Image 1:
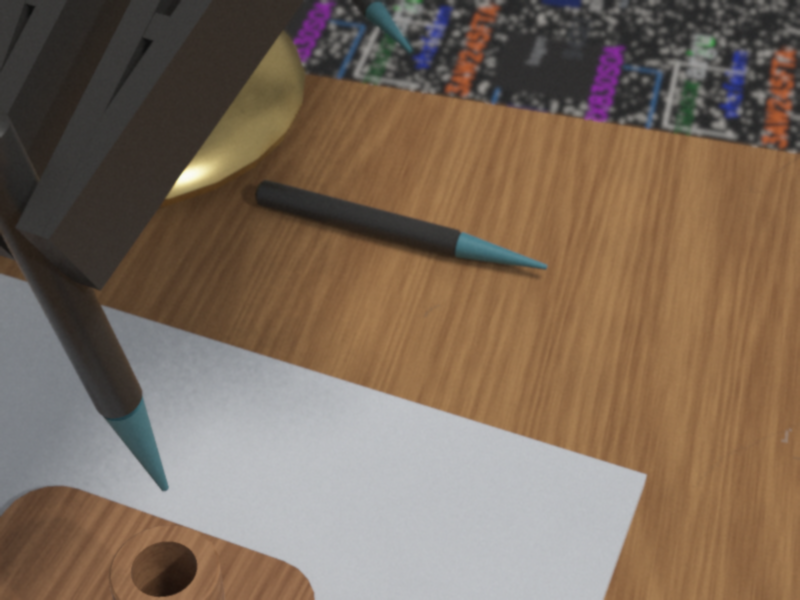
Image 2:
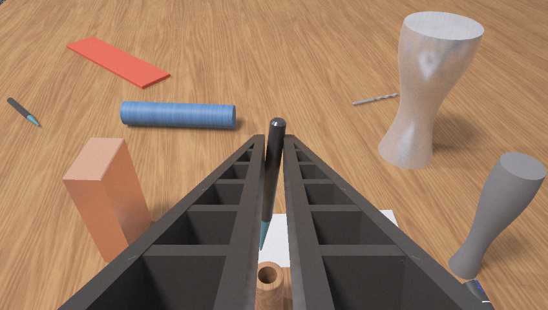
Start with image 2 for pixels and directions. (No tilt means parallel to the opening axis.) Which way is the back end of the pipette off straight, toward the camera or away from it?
Away from the camera, by 7°.

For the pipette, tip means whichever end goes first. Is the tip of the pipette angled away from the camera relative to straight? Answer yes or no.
no

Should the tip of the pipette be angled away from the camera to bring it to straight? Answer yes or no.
yes

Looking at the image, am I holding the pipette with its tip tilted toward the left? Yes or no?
Yes

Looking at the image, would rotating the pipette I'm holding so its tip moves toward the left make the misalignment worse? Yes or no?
Yes

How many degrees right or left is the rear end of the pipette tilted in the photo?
7° right.

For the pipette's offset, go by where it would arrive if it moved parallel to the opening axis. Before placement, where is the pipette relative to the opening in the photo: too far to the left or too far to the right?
It's too far to the left.

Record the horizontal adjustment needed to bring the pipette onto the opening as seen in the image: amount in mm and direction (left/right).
3.0 mm right

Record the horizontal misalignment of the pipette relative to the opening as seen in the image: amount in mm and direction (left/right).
3.0 mm left
